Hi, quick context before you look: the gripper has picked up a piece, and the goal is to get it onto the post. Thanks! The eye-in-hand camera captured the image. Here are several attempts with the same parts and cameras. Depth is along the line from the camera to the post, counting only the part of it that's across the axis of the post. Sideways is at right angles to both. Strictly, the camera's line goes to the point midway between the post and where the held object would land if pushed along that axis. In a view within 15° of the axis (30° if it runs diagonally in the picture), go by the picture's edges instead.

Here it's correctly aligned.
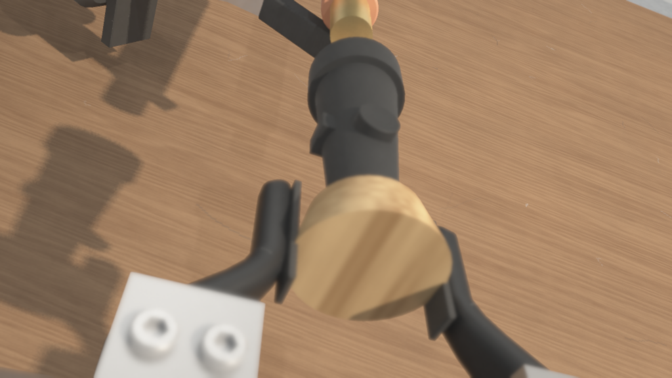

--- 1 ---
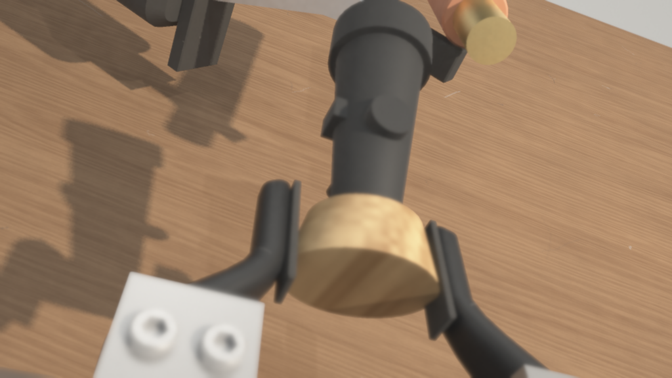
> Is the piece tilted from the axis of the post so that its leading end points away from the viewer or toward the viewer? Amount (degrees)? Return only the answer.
15 degrees toward
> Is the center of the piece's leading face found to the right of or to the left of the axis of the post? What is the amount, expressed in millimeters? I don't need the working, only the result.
24 mm left
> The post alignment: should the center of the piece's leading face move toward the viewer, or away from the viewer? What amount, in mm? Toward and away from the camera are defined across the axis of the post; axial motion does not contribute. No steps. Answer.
16 mm away
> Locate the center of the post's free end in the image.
(491, 41)
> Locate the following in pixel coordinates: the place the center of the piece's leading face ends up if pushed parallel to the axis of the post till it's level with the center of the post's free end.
(380, 32)
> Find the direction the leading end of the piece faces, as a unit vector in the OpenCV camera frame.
[0.11, -0.81, 0.57]

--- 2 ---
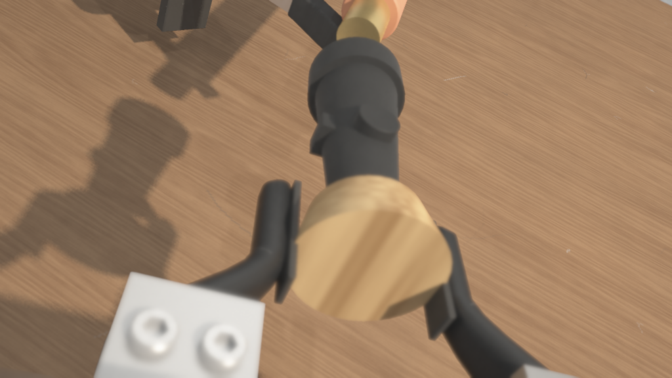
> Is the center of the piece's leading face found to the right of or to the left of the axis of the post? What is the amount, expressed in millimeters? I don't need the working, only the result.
4 mm right
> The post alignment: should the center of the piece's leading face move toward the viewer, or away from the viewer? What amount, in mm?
1 mm toward
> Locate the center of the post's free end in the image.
(358, 38)
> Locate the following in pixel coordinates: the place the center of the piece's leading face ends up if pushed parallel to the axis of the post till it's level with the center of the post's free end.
(368, 48)
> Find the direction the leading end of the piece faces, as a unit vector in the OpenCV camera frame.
[-0.01, -0.65, 0.76]

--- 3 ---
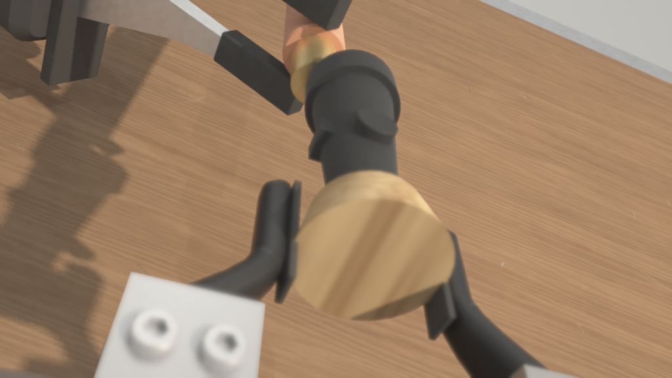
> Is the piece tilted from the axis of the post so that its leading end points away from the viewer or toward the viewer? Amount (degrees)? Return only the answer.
1 degree away
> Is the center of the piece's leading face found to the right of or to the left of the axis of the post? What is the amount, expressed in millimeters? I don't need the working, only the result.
9 mm right
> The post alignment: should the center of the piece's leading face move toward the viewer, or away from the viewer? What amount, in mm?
3 mm toward
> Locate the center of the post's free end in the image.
(314, 84)
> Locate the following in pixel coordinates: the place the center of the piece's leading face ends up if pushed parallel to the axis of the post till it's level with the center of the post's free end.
(350, 91)
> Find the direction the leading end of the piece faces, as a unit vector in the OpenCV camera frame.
[-0.03, -0.58, 0.81]

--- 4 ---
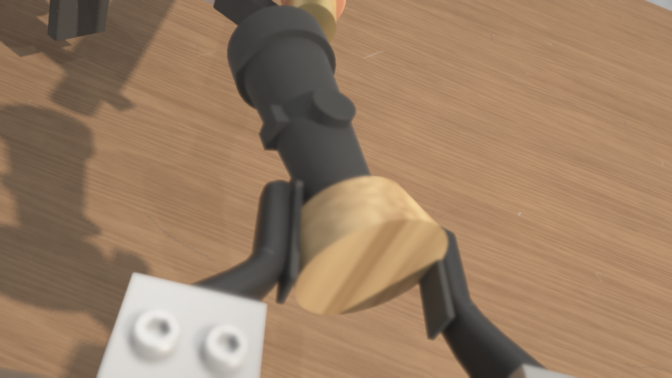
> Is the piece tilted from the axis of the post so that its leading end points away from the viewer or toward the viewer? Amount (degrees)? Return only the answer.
8 degrees toward
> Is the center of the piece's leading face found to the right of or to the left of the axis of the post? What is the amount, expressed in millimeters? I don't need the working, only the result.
8 mm left
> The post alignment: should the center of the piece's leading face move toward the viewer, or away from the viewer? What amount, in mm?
2 mm toward
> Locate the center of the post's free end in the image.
(311, 27)
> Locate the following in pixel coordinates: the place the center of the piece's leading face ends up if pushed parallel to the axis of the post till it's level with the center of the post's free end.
(278, 31)
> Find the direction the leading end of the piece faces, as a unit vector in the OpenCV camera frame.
[-0.32, -0.74, 0.60]

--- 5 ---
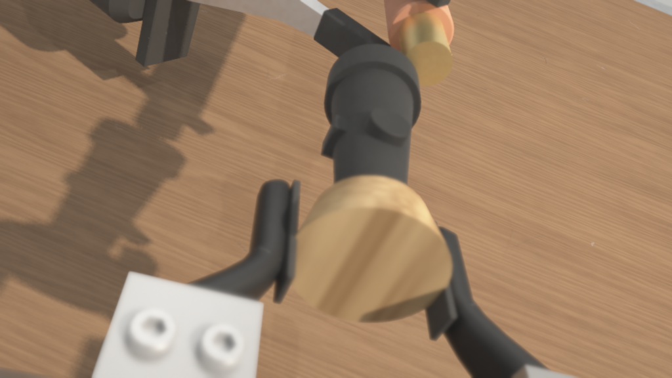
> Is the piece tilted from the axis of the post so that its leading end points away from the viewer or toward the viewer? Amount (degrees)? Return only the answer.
1 degree away
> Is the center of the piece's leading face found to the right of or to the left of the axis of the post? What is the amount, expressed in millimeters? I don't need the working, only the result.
15 mm left
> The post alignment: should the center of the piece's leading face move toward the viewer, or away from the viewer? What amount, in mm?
3 mm toward
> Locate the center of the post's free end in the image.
(428, 64)
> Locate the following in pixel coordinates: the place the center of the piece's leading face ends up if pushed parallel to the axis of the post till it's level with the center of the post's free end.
(372, 85)
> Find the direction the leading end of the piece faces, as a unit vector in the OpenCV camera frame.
[0.06, -0.62, 0.78]

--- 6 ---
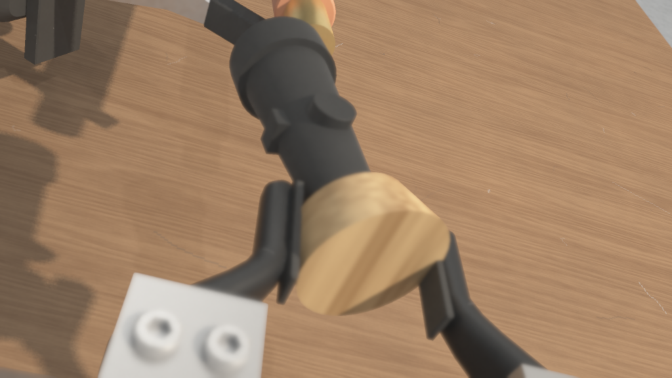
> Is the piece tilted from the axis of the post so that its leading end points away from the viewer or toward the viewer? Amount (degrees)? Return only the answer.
5 degrees toward
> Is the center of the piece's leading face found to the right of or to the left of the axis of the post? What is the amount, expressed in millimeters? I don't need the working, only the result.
10 mm left
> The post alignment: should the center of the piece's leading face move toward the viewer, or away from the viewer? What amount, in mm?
6 mm away
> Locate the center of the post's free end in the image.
(312, 45)
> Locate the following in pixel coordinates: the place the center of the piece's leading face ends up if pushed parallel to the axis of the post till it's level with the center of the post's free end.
(273, 33)
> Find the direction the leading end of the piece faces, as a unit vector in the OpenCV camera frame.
[-0.32, -0.69, 0.65]

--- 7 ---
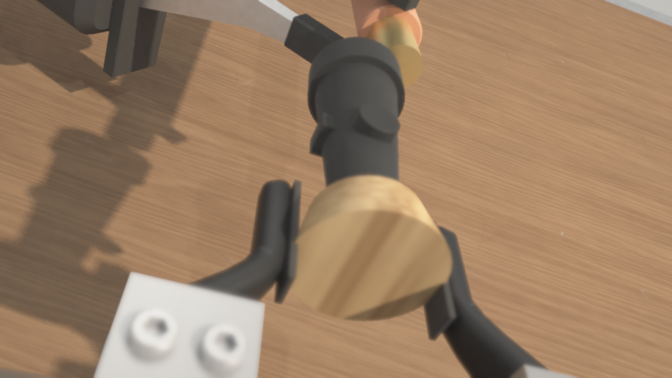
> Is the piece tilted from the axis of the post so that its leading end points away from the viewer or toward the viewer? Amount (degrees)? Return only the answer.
0 degrees
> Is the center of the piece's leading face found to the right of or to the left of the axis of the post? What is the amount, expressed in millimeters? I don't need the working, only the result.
12 mm left
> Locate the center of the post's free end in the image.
(399, 67)
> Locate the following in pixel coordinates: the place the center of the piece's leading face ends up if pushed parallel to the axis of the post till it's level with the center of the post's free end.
(354, 75)
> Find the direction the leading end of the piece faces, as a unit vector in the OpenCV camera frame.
[-0.01, -0.65, 0.76]
